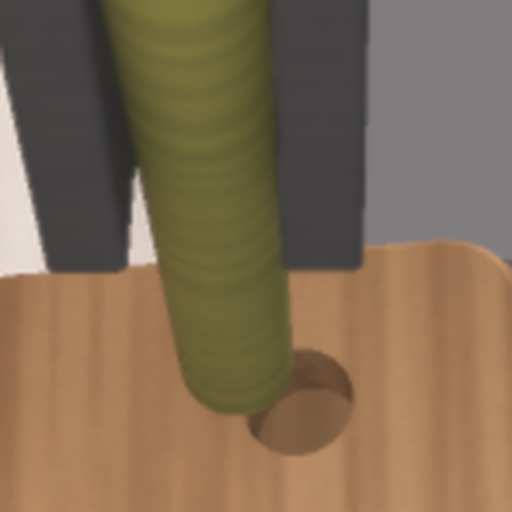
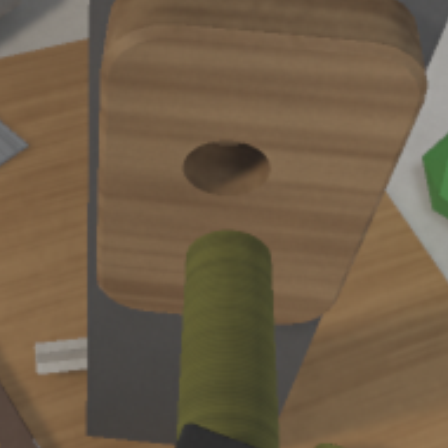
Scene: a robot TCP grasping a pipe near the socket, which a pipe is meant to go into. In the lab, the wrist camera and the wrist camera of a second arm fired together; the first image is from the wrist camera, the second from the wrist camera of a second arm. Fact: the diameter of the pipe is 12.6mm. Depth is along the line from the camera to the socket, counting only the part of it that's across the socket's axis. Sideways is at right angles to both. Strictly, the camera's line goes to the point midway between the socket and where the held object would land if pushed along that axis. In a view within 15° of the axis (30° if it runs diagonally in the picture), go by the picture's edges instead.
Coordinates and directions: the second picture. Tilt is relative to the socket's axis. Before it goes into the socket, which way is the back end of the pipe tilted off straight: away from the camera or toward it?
The back end is tilted 7.8° toward the camera.
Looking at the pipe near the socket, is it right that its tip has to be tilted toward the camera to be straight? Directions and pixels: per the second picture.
Yes
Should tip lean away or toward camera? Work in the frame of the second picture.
toward
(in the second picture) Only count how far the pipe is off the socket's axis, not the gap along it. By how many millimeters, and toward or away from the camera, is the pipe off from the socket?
4.8 mm away from the camera.
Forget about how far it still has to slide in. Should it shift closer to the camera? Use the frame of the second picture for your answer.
Yes
